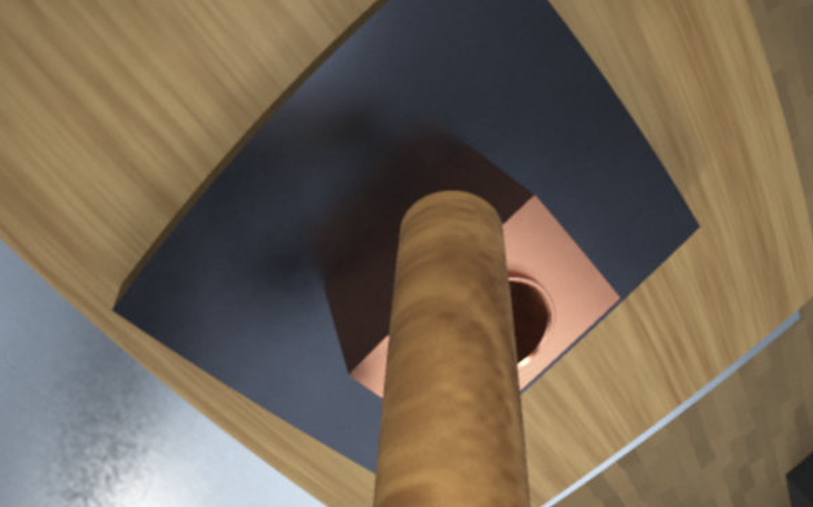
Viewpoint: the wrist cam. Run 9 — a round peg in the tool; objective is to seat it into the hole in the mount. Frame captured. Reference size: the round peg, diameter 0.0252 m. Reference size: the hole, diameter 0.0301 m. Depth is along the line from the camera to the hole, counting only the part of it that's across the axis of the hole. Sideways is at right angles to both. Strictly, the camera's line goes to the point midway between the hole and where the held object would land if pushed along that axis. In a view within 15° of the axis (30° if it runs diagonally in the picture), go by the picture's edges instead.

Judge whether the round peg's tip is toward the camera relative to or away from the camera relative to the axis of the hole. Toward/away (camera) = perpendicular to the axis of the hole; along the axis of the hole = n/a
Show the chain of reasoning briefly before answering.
Tip at (451, 230), hole at (501, 330)
Gap along the axis ≈ 4.0 mm
Pushed straight in, it lands at (447, 224)
Its miss has a component of 117.2 px toward the camera
Scale that way ≈ 3.12 px/mm
Offset = 117.2 / 3.12 = 37.6 mm
=> toward
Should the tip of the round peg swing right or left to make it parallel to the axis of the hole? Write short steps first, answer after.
Tip at (451, 230)
50 mm back along its center line: (451, 383)
If it were straight, that would be at (534, 331)
The difference has a component of 98.0 px left
At about 5.45 px/mm, that's 98.0 / 5.45 = 18.0 mm
Its tail end leans asin(18.0 / 50) = 21° that way, so its tip points right
=> left
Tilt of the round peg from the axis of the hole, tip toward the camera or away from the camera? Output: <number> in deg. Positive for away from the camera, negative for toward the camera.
-1
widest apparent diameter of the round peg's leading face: 86 px
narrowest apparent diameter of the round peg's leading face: 70 px
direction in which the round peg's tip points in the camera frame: [0.00, -0.72, 0.70]
